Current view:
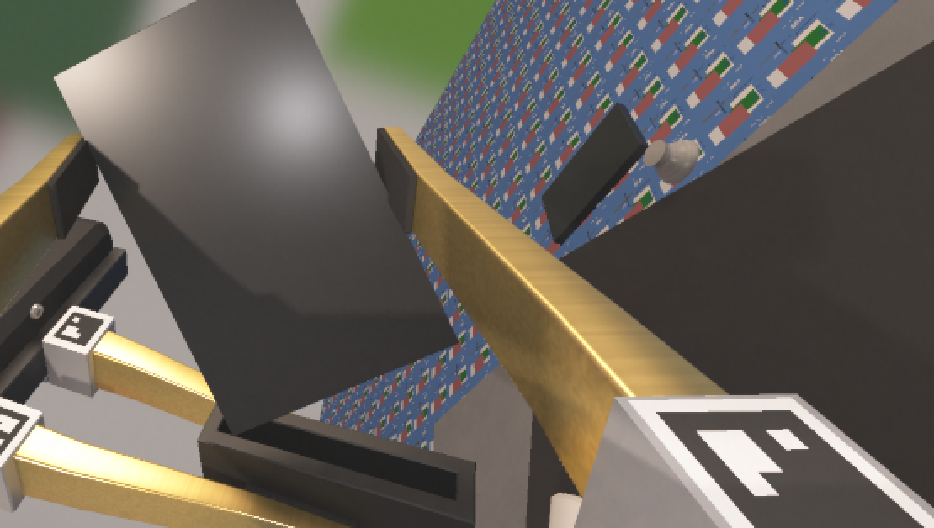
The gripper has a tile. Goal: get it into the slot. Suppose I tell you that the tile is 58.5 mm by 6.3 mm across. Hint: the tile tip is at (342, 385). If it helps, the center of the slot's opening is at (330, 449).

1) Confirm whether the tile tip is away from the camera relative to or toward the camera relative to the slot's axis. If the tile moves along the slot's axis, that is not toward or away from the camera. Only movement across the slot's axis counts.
Away
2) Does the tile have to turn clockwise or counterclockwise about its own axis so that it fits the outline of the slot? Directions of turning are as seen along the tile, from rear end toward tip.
Clockwise
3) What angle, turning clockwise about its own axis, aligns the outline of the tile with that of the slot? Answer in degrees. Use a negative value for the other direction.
21.3
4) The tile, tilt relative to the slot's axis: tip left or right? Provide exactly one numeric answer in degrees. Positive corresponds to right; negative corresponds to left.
24.8
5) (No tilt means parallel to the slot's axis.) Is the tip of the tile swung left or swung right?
It's swung right.
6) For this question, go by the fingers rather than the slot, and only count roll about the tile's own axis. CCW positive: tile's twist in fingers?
-5.6°
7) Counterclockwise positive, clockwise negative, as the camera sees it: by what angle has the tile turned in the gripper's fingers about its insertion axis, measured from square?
-5.6°
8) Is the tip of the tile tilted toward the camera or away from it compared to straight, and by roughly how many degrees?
Toward the camera, 19.1°
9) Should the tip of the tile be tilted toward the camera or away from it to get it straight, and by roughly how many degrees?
Away from the camera, 19.1°
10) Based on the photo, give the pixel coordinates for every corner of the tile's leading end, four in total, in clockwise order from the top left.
(236, 422), (452, 332), (459, 343), (233, 436)
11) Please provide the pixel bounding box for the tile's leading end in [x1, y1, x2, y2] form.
[233, 332, 459, 436]
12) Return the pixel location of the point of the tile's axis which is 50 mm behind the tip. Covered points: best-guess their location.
(251, 200)
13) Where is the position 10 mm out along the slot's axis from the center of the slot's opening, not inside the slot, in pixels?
(330, 422)
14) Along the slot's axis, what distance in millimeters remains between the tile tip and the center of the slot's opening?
18.5 mm
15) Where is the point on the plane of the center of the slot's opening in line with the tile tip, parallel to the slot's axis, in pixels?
(342, 437)
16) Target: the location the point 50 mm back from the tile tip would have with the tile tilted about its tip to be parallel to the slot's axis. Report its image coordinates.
(342, 206)
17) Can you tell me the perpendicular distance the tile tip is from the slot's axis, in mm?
4.9 mm
